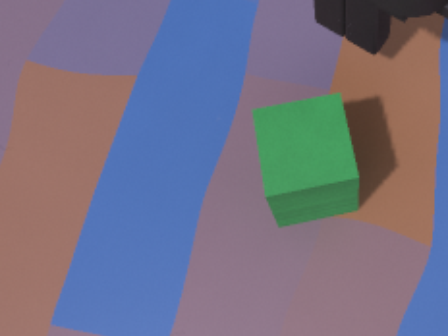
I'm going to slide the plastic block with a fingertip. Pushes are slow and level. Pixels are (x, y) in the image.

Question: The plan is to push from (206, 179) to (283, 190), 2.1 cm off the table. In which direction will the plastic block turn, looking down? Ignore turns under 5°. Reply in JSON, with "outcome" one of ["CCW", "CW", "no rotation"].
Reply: {"outcome": "CCW"}
